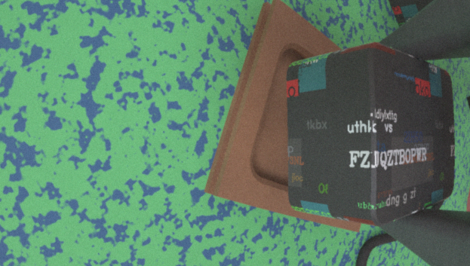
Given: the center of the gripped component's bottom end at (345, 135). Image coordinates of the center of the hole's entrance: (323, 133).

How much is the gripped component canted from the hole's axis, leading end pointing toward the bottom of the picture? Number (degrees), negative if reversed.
3
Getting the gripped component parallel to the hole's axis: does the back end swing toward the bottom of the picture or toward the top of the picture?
Down
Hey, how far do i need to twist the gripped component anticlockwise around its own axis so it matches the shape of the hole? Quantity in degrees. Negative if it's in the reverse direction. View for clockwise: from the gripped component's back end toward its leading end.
-19
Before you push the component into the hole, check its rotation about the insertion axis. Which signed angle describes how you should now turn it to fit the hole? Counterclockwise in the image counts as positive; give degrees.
-19°
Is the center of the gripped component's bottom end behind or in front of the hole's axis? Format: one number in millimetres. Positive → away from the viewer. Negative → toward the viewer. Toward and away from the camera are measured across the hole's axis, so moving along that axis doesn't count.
-4.0
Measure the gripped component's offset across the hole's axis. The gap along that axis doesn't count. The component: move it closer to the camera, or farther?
Farther
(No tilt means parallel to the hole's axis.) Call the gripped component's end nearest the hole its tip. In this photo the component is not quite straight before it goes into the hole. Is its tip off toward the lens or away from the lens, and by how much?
Away from the lens, 2°
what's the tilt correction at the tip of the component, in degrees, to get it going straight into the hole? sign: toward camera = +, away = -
+2°
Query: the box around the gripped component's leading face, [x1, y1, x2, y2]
[286, 62, 385, 209]
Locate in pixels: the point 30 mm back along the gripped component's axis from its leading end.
(419, 133)
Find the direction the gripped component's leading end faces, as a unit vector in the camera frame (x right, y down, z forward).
[-0.57, 0.02, 0.82]
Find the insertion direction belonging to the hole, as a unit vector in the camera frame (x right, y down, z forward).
[-0.59, -0.03, 0.80]
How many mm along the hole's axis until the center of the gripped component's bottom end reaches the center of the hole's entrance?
13.9 mm
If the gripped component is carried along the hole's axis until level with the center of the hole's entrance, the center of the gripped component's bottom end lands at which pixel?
(317, 134)
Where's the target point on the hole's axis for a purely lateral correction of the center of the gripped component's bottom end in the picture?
(351, 134)
